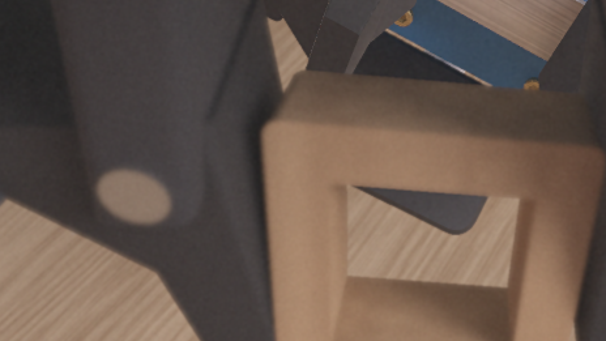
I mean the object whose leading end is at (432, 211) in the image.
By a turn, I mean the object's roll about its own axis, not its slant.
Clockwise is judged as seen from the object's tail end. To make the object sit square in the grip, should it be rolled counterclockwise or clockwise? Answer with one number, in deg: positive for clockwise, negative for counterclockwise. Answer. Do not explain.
-5
